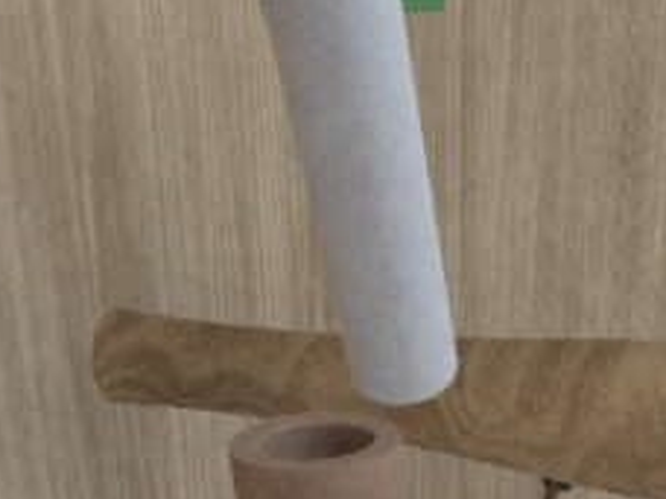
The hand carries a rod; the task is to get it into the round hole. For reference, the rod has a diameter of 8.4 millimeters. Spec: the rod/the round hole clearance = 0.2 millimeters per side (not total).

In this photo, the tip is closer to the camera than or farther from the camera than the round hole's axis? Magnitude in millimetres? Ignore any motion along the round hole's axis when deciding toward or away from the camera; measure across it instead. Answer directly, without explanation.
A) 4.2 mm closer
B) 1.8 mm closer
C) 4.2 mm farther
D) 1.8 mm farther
D
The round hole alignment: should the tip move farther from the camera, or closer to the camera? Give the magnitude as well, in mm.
1.8 mm closer
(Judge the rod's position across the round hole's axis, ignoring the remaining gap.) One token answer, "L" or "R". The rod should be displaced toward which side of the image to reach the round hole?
L
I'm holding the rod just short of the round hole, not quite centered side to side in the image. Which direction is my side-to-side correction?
Leftward.
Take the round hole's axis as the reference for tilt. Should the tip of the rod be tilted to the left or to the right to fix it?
The tip should be tilted to the left.
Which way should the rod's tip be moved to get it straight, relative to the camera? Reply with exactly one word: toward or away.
toward
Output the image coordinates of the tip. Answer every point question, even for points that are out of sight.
(403, 367)
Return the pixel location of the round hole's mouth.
(316, 439)
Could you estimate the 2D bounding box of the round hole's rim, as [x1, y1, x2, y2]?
[259, 421, 372, 459]
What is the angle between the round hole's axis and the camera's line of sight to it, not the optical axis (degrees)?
71
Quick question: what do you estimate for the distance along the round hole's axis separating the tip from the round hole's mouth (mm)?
4.7
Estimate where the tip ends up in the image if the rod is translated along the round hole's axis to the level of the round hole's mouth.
(408, 426)
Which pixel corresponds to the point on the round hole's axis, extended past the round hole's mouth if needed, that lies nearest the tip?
(309, 379)
